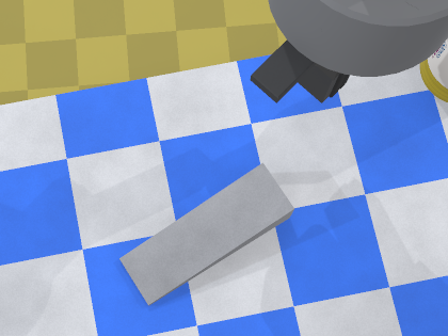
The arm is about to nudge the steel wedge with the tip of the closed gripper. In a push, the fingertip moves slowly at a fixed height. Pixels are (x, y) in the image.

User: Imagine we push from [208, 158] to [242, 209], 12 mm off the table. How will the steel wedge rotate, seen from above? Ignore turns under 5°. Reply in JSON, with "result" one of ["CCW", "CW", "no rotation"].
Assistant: {"result": "CW"}
